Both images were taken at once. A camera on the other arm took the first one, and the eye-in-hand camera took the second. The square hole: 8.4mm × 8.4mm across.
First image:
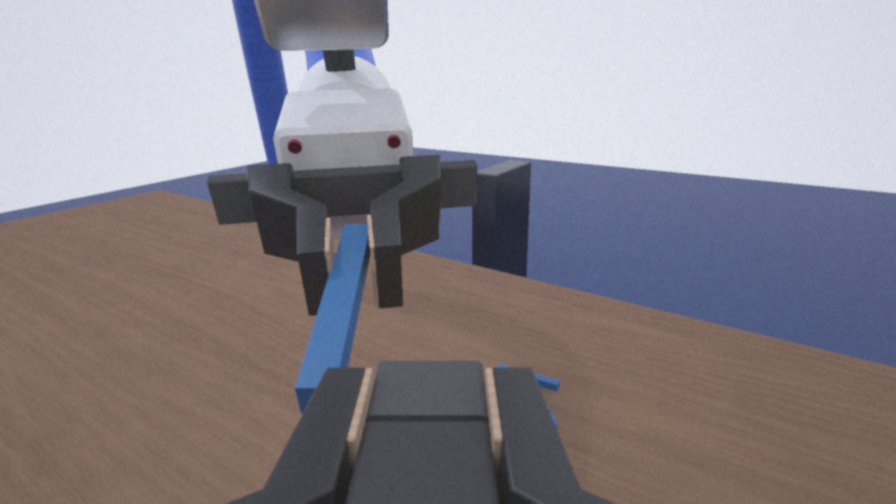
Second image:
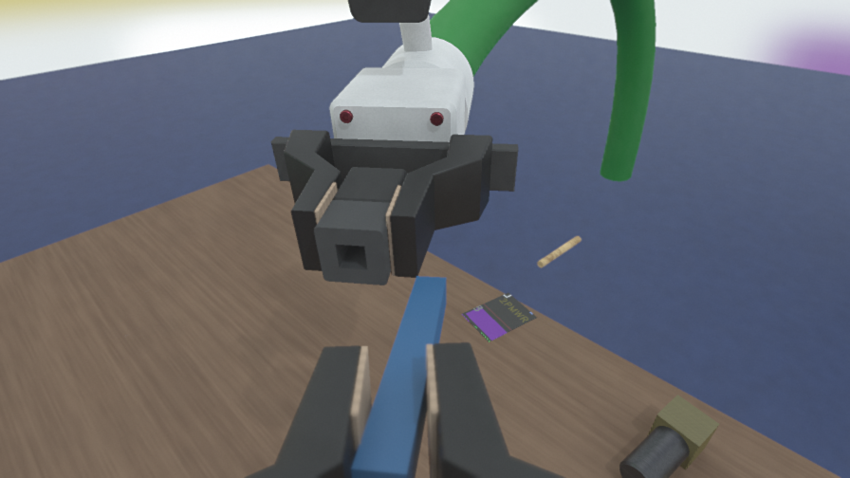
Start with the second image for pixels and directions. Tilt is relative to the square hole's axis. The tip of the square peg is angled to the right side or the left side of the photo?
It is angled to the right side.
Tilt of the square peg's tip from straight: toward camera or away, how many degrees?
Away, 13°
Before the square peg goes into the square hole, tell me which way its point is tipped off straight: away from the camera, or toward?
Away
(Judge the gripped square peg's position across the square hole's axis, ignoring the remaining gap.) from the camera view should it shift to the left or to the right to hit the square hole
to the left
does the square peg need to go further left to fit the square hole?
yes
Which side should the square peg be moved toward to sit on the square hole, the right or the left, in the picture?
left
